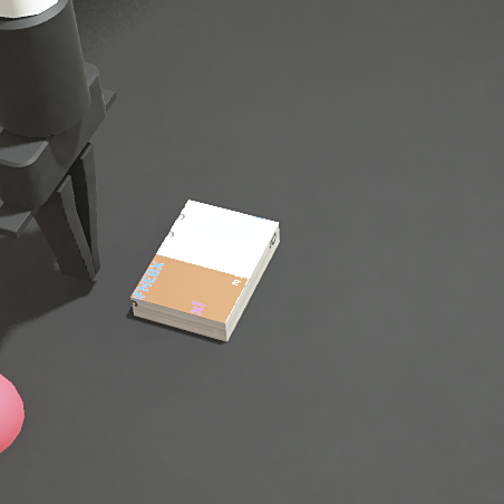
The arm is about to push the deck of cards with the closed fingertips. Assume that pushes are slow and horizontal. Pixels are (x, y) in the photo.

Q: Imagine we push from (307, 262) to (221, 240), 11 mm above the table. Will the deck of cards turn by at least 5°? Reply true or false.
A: true
